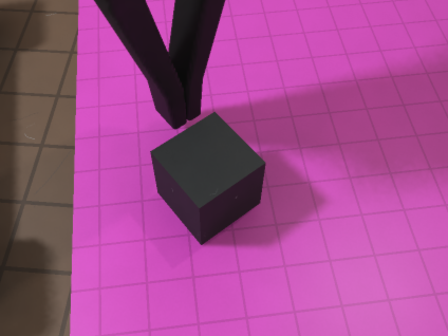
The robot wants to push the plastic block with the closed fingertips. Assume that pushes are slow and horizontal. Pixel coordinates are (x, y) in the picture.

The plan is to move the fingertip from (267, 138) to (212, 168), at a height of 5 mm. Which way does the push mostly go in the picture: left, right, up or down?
left

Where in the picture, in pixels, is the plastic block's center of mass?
(208, 178)

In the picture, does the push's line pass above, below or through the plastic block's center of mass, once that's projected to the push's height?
Above it

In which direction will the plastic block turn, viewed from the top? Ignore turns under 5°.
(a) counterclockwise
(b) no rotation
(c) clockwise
a
